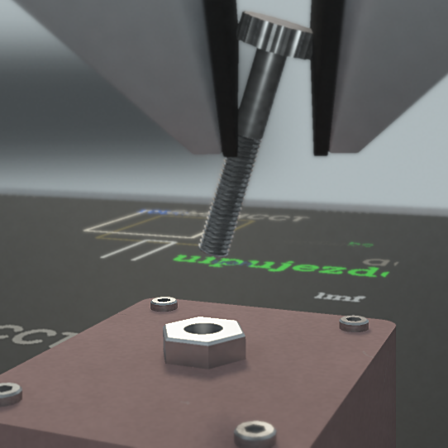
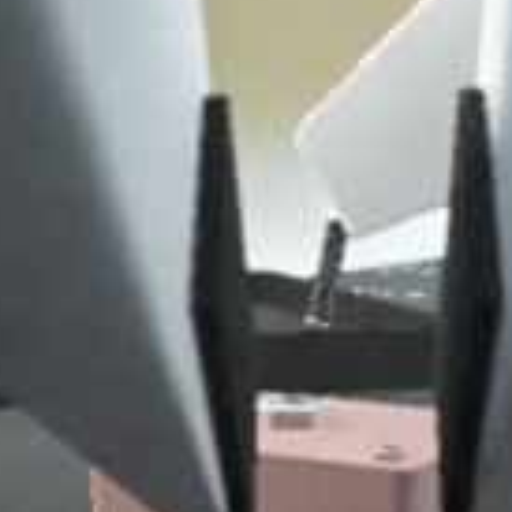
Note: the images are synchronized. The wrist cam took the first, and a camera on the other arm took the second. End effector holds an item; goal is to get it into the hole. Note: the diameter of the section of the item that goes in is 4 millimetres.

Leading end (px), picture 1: [212, 251]
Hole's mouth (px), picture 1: [203, 328]
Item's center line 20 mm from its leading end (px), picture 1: [257, 102]
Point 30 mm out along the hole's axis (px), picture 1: [199, 101]
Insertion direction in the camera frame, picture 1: [0.01, 1.00, 0.06]
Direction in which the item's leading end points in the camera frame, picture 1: [-0.27, 0.94, 0.22]
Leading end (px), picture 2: [318, 326]
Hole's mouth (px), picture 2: [290, 400]
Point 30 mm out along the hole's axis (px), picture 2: [292, 195]
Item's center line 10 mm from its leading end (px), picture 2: [331, 260]
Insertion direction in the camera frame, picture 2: [-0.01, 0.97, 0.26]
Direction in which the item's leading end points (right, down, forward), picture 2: [-0.20, 0.98, -0.02]
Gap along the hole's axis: 11 mm
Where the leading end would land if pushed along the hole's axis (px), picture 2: [317, 399]
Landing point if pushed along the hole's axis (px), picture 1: [214, 337]
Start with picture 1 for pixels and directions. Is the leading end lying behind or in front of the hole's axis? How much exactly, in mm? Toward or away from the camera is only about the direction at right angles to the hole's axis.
In front, 4 mm
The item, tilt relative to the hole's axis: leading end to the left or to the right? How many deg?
Left, 16°
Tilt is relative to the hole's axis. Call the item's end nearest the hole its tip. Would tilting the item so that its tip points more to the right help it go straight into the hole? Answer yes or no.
yes
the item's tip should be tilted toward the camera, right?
yes
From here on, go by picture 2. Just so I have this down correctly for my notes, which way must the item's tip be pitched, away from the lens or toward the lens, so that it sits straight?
Away
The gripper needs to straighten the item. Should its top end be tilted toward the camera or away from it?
toward
